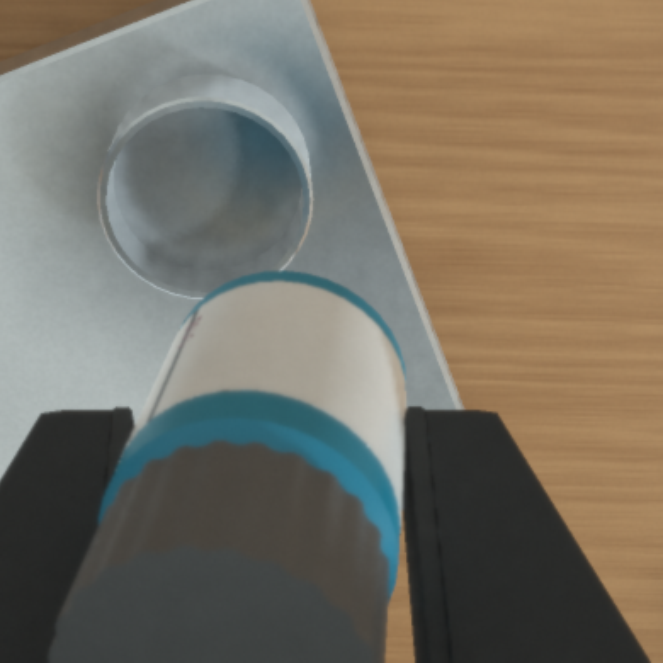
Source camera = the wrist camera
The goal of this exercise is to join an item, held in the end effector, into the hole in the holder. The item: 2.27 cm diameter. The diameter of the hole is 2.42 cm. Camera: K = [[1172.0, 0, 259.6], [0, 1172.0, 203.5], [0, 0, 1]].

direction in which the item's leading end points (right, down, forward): [0.14, -0.35, 0.93]
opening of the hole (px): (204, 202)
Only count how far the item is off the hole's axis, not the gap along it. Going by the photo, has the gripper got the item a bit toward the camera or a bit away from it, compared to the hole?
A bit away from the camera, 4.4 mm.
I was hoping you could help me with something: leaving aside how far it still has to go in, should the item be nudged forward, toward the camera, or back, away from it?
forward
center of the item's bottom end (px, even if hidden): (289, 369)
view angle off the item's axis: 29°
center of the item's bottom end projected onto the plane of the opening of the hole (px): (284, 239)
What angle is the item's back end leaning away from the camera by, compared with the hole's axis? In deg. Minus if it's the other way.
+1
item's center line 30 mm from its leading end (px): (242, 564)
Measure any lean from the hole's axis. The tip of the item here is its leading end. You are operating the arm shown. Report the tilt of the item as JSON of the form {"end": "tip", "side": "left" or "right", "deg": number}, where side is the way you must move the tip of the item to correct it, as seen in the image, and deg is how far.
{"end": "tip", "side": "left", "deg": 8}
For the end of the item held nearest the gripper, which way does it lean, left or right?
left
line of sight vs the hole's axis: 21°
